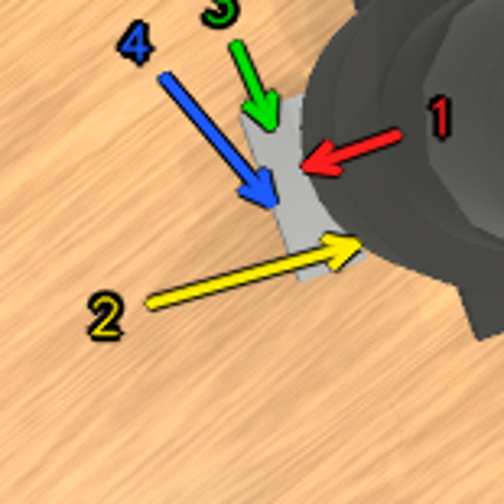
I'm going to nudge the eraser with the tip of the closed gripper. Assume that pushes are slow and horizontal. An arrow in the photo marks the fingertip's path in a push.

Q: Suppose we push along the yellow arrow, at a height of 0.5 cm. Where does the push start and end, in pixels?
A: From (150, 303) to (355, 244)

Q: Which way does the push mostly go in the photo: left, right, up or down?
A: right

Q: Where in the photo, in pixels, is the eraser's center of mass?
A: (301, 187)

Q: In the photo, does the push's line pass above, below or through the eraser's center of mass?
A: Below it

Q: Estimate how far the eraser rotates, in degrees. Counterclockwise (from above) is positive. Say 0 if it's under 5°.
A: 44
